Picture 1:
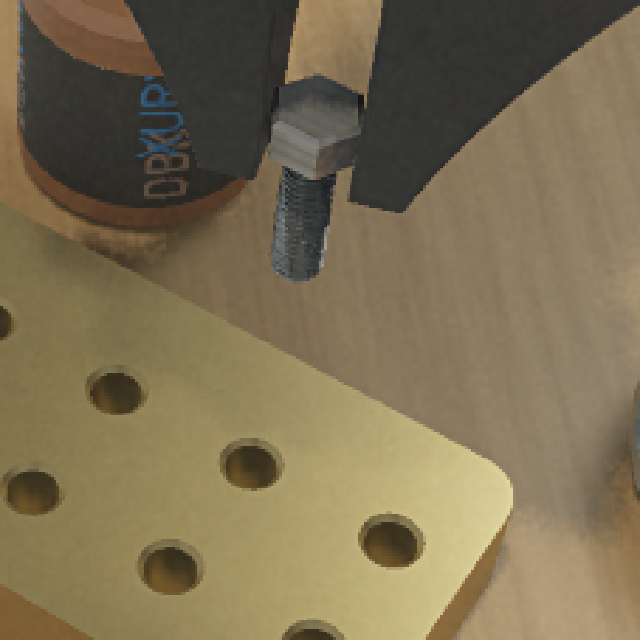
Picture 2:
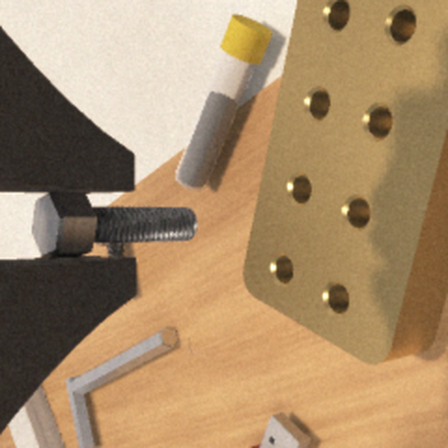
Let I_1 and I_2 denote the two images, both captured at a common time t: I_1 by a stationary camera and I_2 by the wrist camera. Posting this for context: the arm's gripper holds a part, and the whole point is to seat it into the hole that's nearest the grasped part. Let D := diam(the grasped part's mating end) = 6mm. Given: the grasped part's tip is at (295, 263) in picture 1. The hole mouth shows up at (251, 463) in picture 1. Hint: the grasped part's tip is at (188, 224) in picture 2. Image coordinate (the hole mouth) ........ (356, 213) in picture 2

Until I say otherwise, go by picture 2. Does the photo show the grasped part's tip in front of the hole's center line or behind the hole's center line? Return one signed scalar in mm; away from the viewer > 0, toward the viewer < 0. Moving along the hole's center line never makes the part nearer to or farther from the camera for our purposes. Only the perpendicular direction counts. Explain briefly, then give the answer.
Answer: Picture 2: tip at (188, 224), hole at (356, 213)
Picture 1: tip at (295, 263), hole at (251, 463)
Let g be the gap along the axis, d the offset away from picture 2's camera, and s the offset downward in picture 2
s ≈ 1.9 mm
In picture 2 it looks 29.2 mm out along the axis: 0.66 g + 0.75 d - 0.01 s = 29.2
In picture 1 it looks 22.7 mm out along the axis: 0.58 g - 0.81 d - 0.1 s = 22.7
Solving: g = 42.1 mm, d = 1.9 mm
=> 1.9

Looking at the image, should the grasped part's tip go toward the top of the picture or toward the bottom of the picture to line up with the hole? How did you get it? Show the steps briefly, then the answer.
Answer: Tip at (188, 224), hole at (356, 213)
Gap along the axis ≈ 42.0 mm
Pushed straight in, it lands at (349, 222)
Its miss has a component of 8.9 px toward the bottom of the picture
Scale that way ≈ 4.59 px/mm
Offset = 8.9 / 4.59 = 1.9 mm
=> Up

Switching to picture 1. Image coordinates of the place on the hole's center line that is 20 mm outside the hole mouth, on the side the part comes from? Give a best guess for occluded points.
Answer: (265, 366)

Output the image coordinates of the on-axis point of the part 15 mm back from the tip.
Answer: (309, 172)

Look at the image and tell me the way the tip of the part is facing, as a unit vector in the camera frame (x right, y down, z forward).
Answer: [-0.05, 0.63, 0.78]

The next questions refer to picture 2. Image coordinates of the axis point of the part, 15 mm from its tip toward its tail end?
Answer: (108, 224)

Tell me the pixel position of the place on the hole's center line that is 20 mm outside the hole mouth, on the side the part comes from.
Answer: (288, 212)

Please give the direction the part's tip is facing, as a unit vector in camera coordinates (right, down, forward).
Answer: [0.66, -0.02, 0.75]

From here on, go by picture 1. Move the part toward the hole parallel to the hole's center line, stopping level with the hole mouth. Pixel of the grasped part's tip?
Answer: (262, 480)
